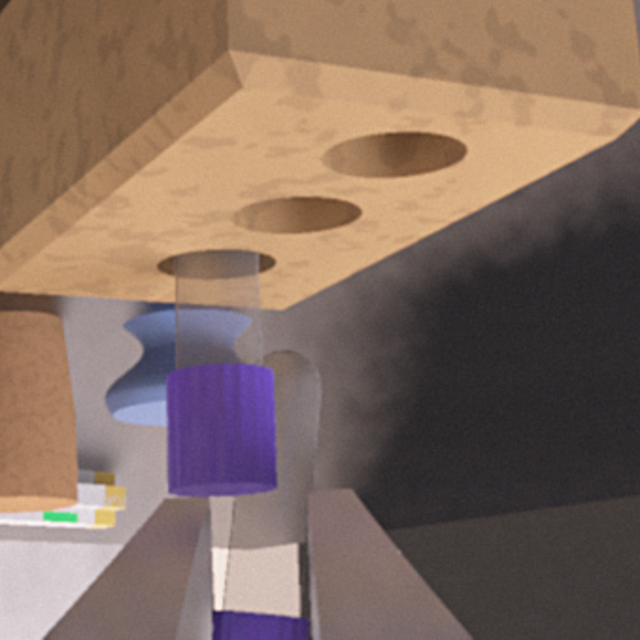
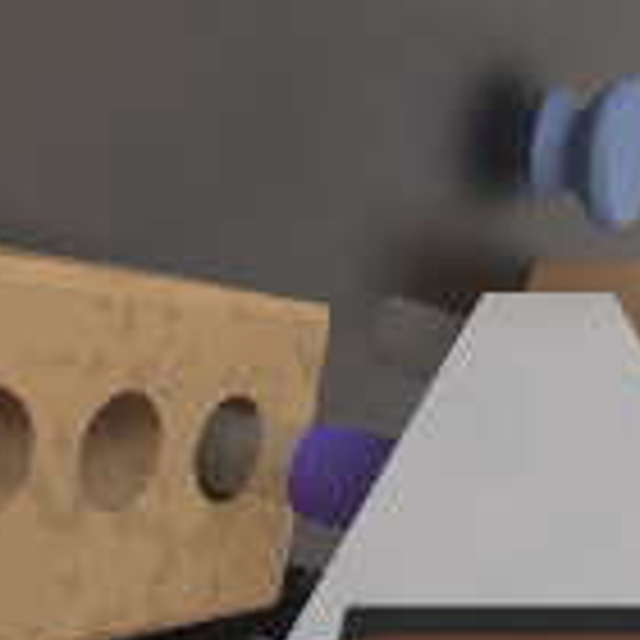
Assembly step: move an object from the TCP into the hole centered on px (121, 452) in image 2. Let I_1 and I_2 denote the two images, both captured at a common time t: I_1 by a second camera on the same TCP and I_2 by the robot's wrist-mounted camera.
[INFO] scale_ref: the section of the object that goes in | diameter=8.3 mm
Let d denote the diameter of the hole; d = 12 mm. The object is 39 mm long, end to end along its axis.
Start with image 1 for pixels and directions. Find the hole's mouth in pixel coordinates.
(296, 215)
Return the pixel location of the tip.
(287, 351)
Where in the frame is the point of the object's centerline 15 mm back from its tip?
(273, 488)
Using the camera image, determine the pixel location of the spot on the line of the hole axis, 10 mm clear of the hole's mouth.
(301, 324)
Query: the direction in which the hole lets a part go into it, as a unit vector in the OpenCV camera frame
[-0.05, -0.93, 0.36]
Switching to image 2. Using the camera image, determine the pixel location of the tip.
(367, 323)
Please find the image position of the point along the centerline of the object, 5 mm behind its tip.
(404, 335)
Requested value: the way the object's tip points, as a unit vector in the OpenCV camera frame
[-0.91, -0.30, 0.29]
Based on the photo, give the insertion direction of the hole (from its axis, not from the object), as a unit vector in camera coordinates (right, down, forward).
[-0.91, -0.18, 0.37]
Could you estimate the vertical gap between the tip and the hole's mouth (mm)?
4
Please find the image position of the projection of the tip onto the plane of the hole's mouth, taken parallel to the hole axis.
(335, 316)
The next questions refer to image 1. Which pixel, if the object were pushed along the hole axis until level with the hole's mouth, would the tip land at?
(285, 311)
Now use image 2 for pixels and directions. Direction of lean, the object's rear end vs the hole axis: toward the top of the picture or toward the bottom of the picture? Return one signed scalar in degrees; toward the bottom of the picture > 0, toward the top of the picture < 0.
7
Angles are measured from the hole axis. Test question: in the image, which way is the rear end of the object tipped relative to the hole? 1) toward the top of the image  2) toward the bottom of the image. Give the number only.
2
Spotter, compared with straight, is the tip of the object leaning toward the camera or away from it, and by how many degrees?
Toward the camera, 5°
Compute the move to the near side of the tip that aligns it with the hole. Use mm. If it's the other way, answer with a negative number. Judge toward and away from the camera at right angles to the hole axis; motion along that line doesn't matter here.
33
